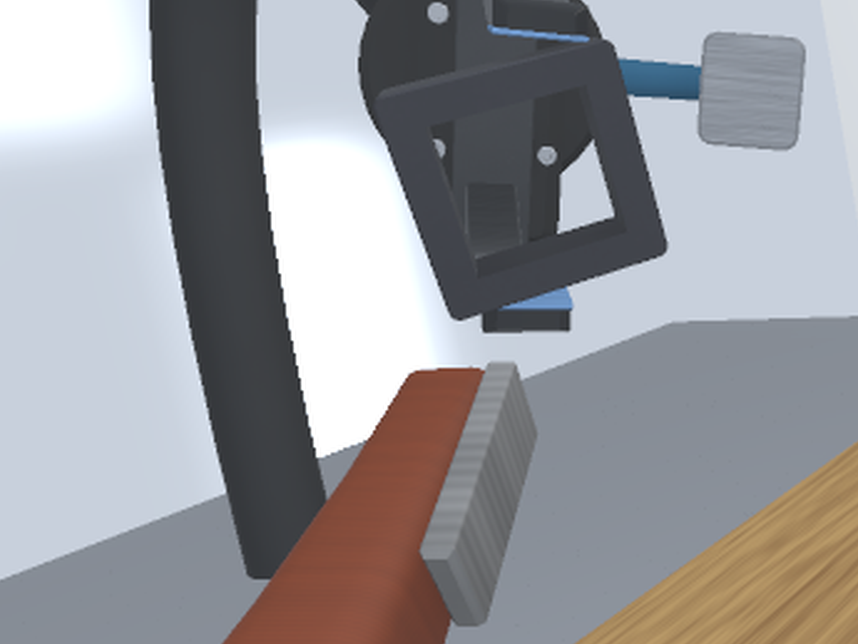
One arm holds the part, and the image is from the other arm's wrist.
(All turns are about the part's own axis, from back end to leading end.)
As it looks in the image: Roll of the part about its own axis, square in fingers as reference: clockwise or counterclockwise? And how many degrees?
19° counterclockwise

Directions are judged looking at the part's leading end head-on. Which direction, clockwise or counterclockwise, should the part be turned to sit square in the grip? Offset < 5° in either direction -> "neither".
Clockwise
